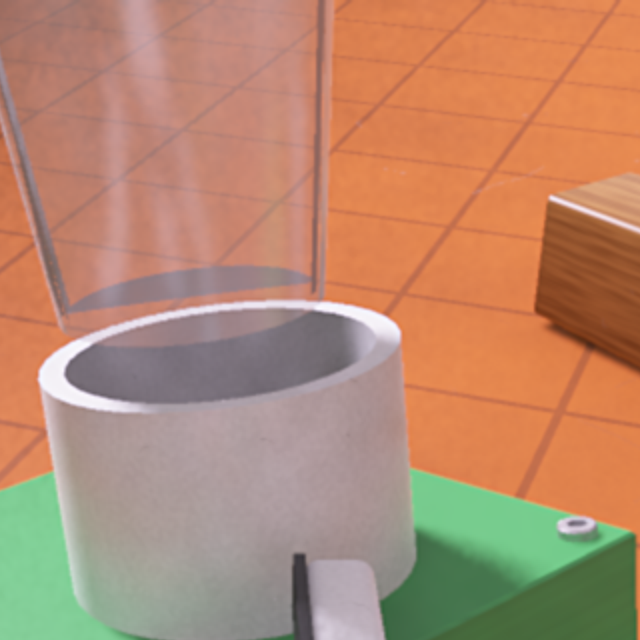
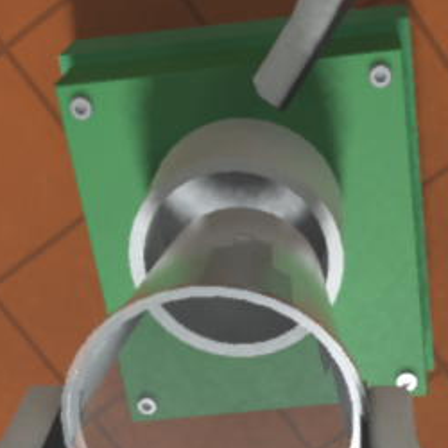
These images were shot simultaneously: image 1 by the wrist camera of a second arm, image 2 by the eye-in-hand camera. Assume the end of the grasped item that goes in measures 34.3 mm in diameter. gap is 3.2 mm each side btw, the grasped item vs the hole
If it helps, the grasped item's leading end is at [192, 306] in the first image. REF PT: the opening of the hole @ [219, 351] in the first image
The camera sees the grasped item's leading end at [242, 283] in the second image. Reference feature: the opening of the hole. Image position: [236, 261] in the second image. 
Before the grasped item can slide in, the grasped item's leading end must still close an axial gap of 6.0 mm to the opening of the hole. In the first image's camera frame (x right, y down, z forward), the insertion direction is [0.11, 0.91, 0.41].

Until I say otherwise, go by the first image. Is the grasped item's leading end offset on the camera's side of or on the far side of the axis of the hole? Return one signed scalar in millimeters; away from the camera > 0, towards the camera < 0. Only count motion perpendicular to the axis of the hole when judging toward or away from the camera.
1.3
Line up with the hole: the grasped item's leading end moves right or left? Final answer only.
Right
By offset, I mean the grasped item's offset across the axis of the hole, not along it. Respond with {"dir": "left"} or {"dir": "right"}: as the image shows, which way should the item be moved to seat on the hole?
{"dir": "right"}
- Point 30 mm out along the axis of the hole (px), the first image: [191, 114]
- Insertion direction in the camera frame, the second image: [0.00, -0.49, 0.87]
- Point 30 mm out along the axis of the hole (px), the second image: [223, 320]
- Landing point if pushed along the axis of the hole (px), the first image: [197, 351]
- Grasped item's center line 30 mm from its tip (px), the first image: [161, 65]
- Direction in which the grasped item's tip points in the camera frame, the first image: [0.12, 0.90, 0.41]
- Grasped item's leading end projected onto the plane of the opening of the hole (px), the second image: [244, 272]
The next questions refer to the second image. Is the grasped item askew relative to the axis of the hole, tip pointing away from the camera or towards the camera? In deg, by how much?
0°
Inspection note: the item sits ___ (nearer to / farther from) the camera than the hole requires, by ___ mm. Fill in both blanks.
Farther from, 2.1 mm
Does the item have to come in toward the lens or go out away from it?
in
